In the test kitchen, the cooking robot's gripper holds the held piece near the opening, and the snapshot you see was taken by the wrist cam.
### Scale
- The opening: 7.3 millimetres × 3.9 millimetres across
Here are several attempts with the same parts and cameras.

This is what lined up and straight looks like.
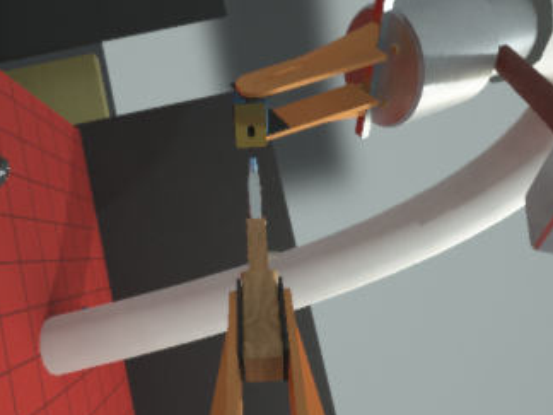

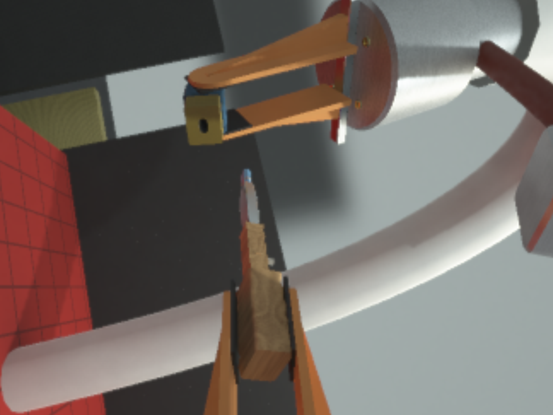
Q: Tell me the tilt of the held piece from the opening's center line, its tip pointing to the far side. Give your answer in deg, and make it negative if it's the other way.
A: 0
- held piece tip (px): [245, 174]

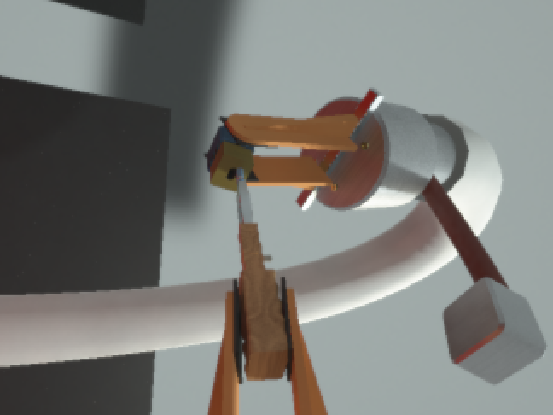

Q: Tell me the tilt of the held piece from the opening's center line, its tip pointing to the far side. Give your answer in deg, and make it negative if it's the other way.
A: 2
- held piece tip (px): [239, 173]

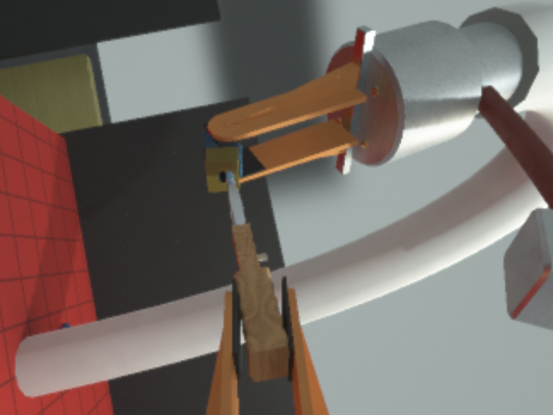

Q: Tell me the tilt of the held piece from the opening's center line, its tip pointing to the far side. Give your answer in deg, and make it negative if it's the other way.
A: 6
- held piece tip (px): [229, 177]

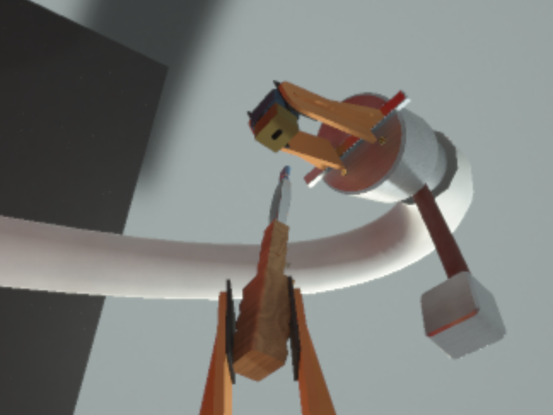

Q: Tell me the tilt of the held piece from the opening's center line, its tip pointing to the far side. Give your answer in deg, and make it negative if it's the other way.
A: 5
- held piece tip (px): [285, 170]

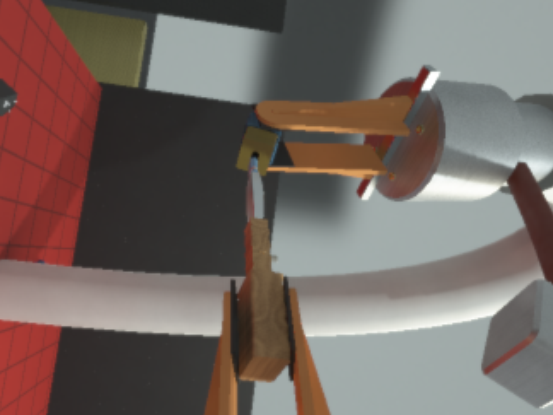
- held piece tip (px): [252, 163]

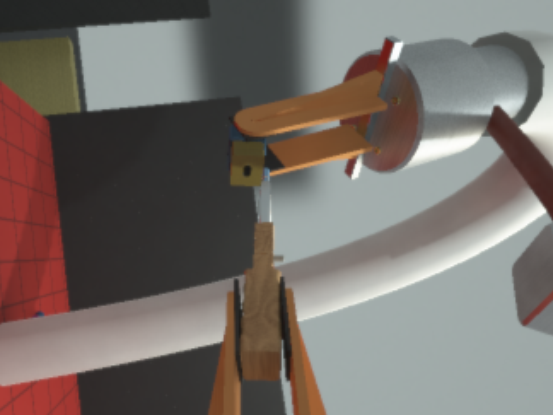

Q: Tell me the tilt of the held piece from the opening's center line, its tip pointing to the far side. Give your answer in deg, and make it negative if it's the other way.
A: 5
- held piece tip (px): [266, 173]

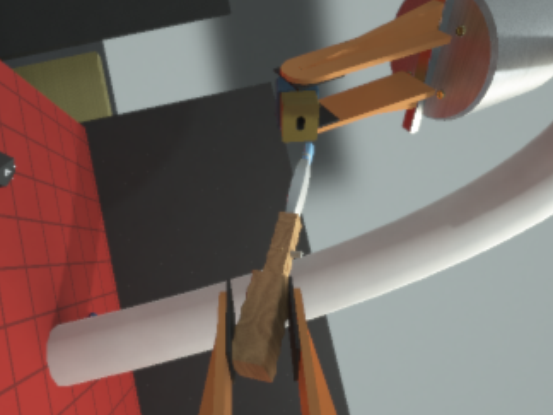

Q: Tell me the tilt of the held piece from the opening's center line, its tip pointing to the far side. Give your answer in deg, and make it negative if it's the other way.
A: -4
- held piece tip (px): [309, 147]
